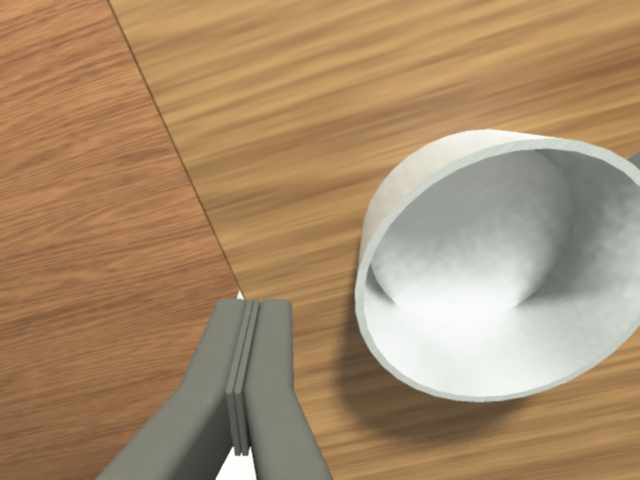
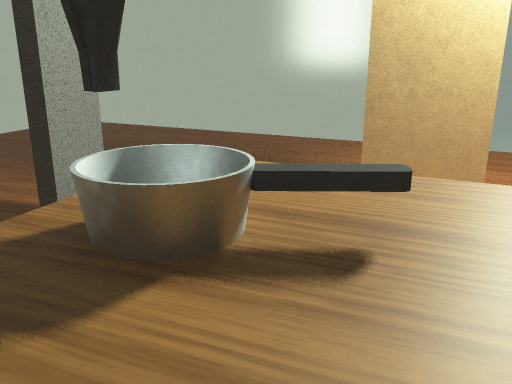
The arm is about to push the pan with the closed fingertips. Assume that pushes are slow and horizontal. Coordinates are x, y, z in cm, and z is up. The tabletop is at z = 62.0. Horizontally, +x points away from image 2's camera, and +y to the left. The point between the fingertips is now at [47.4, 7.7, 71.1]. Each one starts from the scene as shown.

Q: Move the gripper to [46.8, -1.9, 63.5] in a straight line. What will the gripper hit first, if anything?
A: The pan

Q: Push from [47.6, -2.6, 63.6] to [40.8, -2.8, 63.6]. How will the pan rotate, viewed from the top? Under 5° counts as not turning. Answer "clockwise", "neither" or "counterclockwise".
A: clockwise

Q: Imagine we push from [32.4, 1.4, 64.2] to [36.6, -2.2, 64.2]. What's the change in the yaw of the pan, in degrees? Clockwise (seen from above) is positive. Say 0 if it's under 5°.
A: -28

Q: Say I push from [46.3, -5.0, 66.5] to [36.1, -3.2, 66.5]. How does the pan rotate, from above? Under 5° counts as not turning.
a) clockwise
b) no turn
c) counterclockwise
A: a

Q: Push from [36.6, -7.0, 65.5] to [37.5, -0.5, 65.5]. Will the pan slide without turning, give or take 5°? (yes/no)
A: no

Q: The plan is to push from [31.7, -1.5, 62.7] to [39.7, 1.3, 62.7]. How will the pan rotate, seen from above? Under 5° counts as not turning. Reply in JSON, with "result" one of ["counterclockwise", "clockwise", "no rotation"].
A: {"result": "clockwise"}

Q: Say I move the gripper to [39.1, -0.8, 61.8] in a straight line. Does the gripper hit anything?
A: Yes.

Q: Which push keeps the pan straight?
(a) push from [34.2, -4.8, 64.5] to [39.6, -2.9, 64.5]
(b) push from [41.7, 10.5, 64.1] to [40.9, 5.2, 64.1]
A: (b)

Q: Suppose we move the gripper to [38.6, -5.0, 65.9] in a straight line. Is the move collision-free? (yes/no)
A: no
